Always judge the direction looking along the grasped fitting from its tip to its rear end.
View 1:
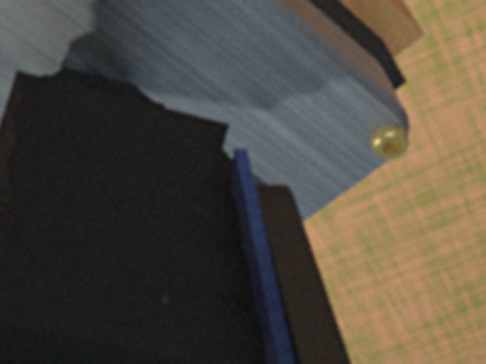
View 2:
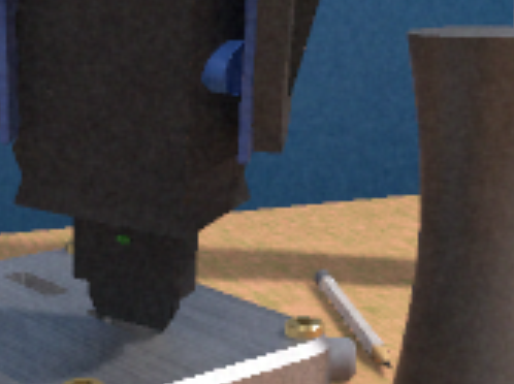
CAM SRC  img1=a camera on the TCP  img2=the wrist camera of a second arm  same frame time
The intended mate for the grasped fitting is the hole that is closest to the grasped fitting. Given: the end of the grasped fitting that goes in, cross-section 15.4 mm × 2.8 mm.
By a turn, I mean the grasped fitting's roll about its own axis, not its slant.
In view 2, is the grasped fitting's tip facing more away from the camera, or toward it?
Away
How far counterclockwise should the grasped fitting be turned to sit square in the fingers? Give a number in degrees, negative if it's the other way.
-17
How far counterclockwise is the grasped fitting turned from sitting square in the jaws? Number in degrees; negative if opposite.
17
